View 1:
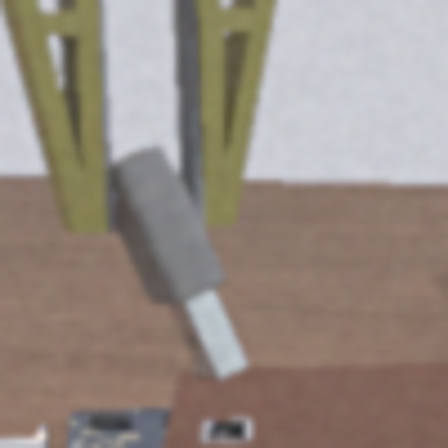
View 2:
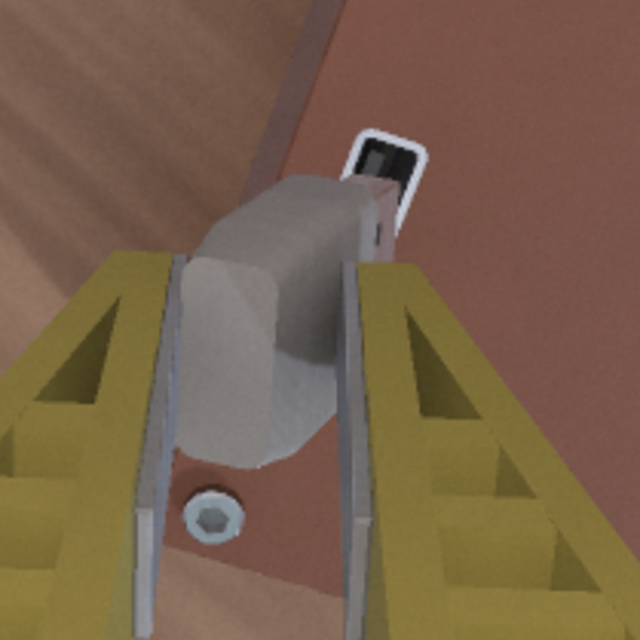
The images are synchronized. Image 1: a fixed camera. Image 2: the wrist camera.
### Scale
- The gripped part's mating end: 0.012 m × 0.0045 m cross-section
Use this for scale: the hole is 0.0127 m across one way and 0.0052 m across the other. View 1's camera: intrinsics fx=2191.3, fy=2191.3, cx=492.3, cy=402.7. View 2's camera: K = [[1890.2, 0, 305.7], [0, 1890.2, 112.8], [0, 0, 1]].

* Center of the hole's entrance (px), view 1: (227, 430)
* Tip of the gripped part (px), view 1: (223, 371)
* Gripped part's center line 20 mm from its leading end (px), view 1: (164, 240)
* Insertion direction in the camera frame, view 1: [0.01, 0.98, 0.20]
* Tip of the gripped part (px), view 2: (370, 243)
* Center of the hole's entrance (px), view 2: (369, 206)
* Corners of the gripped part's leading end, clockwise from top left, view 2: (350, 172), (400, 180), (389, 314), (340, 305)
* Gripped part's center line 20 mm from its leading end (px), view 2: (287, 311)
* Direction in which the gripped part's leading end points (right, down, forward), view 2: [0.34, -0.20, 0.92]
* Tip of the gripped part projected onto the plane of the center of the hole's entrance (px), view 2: (367, 205)
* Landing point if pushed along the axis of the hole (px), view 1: (226, 430)
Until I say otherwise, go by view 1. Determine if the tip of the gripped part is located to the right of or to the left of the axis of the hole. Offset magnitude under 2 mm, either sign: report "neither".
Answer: neither
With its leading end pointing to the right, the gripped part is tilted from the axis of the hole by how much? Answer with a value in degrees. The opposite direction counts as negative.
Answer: 21.7
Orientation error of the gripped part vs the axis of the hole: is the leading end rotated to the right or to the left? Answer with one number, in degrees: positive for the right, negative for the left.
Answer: 21.7
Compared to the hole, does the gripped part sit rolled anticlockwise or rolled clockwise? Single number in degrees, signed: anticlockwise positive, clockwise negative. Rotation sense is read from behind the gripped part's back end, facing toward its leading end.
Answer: 16.6
